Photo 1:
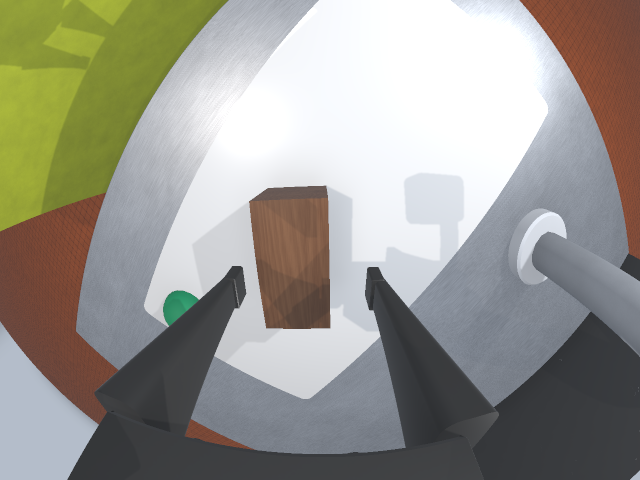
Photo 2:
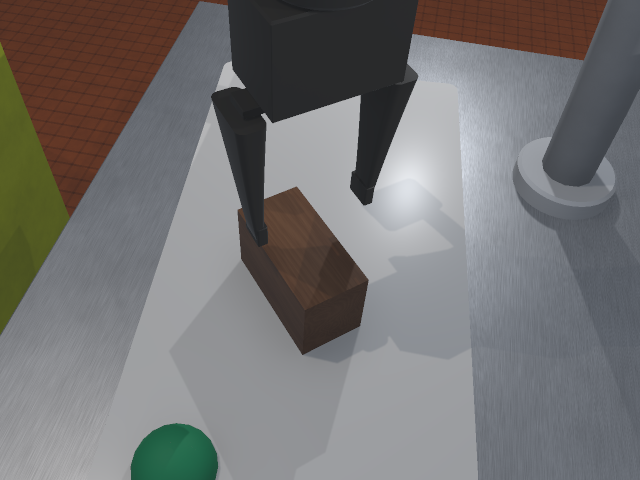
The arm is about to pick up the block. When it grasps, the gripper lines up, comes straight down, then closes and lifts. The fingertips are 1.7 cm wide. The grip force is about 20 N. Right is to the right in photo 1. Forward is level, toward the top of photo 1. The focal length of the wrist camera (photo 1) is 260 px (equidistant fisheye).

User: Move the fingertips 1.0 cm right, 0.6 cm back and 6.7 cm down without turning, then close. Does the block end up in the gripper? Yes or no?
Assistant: No

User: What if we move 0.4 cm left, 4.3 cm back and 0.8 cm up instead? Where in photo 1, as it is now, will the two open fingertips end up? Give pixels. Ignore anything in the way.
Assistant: [245, 340] and [356, 343]

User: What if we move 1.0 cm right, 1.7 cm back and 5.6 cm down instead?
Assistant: [276, 267] and [365, 267]

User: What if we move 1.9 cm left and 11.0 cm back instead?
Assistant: [243, 389] and [330, 394]

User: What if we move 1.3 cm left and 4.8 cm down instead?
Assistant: [245, 251] and [339, 252]

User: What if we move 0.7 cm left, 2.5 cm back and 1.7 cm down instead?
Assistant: [246, 299] and [350, 301]

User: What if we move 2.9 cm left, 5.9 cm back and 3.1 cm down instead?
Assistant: [230, 322] and [318, 326]
